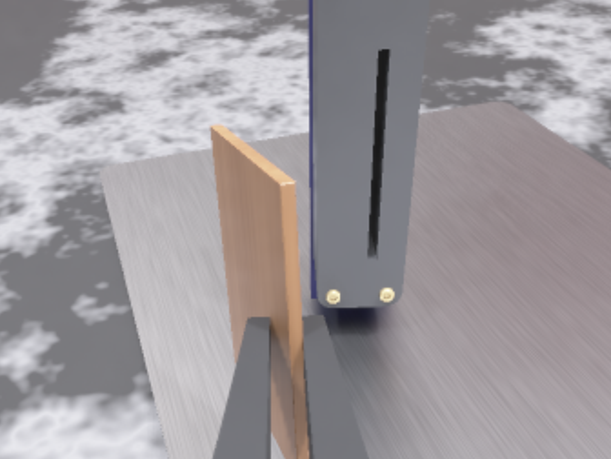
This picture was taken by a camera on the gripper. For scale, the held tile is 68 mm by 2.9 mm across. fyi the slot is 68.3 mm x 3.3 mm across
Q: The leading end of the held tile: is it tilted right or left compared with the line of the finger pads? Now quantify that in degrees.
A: Left, 17 deg

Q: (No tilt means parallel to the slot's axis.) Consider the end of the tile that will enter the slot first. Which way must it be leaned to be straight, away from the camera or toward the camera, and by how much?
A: Toward the camera, 11°

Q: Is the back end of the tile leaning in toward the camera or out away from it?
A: toward

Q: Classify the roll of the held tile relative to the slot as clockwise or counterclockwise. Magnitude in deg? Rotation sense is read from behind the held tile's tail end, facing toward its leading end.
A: 0 deg

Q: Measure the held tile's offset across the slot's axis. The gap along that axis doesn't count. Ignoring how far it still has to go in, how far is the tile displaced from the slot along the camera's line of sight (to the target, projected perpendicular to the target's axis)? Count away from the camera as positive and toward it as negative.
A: +3.6 mm

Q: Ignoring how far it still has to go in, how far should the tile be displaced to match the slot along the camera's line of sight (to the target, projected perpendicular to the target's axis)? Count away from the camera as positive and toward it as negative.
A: -3.6 mm

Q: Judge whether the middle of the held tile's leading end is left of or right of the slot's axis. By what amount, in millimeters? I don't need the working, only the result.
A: Left, 45.0 mm

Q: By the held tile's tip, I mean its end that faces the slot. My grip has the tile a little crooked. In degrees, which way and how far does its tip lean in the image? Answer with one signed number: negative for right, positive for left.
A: 17°

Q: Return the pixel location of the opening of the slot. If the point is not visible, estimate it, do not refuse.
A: [377, 165]

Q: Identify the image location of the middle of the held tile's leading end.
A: [228, 252]

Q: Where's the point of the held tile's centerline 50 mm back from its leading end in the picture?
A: [281, 328]

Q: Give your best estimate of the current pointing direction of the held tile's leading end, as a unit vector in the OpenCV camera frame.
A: [-0.28, -0.44, 0.85]

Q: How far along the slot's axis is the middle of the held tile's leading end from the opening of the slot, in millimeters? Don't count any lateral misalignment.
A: 35.7 mm

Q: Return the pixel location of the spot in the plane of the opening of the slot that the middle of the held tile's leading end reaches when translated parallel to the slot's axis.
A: [233, 190]
